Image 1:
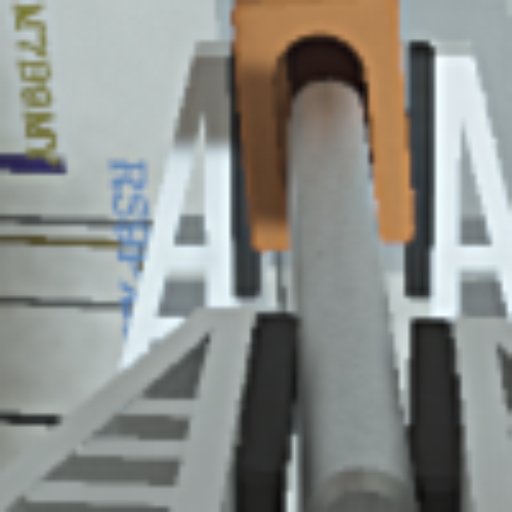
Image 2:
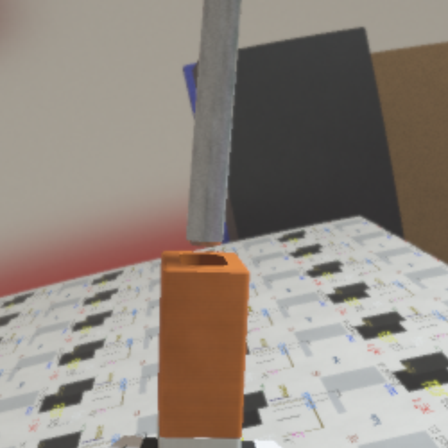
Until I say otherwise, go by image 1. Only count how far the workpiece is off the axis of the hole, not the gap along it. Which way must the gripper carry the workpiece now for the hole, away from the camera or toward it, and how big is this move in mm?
Toward the camera, 1.7 mm.
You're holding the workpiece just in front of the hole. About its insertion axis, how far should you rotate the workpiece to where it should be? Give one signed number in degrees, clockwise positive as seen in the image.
-6°
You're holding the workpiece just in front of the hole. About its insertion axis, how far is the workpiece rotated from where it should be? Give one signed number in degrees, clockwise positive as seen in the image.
+6°
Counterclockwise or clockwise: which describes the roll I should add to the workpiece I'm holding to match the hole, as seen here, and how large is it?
Counterclockwise, 6°.
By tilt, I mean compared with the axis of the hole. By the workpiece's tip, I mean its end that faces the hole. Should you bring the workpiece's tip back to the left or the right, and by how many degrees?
The right, 2°
